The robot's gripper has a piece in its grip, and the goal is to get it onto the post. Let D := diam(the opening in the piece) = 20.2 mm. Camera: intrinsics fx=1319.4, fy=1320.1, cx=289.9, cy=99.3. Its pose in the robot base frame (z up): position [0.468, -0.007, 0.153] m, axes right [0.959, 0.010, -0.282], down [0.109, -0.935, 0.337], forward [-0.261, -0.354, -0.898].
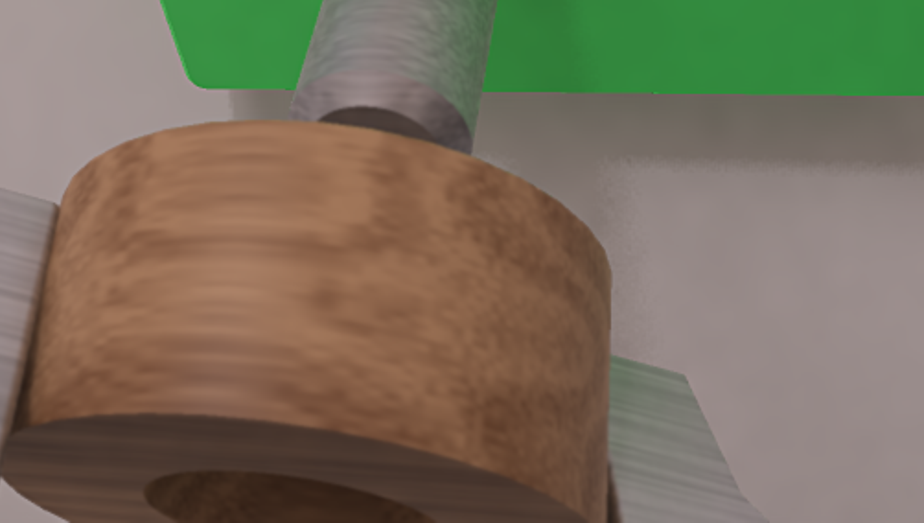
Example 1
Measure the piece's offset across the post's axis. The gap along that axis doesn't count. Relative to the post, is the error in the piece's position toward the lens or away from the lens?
Toward the lens
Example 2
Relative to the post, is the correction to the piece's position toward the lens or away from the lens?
Away from the lens
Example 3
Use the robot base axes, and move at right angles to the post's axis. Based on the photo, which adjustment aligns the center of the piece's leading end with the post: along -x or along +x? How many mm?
1.1 mm +x
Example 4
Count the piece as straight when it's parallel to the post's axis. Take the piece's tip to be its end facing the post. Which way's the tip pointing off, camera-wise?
Toward the camera.
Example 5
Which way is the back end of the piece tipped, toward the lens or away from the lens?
Away from the lens
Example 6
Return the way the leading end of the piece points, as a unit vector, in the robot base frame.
[-0.09, 0.61, -0.79]
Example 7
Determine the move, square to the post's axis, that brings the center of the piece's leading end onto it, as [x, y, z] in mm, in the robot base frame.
[1.1, -1.0, -0.5]
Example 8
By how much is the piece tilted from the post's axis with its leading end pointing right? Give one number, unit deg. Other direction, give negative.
-5
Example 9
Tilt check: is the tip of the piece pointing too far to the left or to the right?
left
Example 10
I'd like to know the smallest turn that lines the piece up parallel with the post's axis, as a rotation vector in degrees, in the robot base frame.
[-12, -2, -1]
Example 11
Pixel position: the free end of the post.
(374, 155)
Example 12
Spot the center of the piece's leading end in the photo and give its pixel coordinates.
(331, 260)
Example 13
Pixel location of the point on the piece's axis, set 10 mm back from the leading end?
(312, 391)
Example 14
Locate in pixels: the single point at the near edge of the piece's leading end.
(368, 126)
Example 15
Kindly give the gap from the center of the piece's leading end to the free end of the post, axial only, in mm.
11.7
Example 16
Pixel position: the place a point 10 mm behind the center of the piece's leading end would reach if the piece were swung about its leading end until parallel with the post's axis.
(302, 376)
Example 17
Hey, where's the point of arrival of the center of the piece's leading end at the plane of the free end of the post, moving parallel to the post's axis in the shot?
(360, 144)
